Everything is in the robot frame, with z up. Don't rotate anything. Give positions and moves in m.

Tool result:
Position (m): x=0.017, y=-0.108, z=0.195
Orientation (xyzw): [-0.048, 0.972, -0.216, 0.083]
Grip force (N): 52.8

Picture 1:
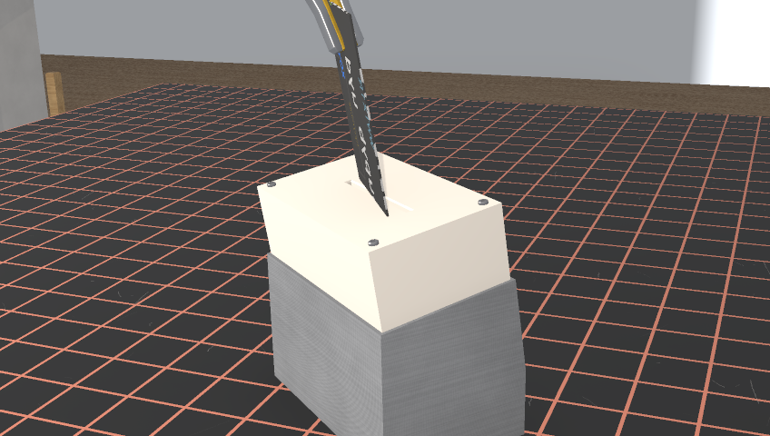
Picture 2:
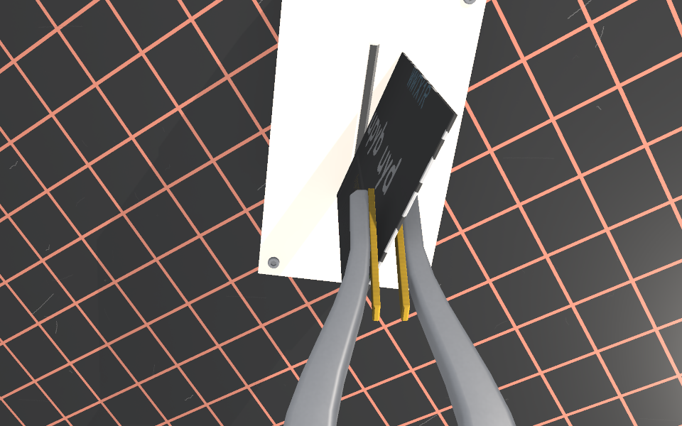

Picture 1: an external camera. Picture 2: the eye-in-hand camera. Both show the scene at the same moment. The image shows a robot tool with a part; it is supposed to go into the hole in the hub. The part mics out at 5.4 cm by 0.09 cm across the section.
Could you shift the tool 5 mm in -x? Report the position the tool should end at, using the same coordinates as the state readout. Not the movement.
x=0.012, y=-0.108, z=0.195
